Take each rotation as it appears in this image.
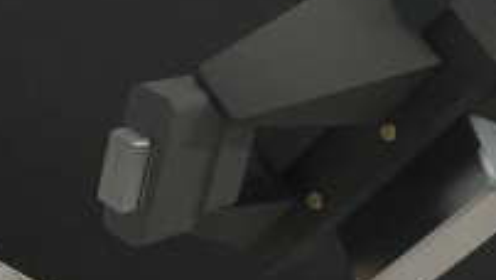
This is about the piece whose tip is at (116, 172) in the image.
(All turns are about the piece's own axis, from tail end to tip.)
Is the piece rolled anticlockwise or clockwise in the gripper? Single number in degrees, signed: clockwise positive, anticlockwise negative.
-28
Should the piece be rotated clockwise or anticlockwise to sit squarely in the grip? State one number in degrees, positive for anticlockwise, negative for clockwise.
-28
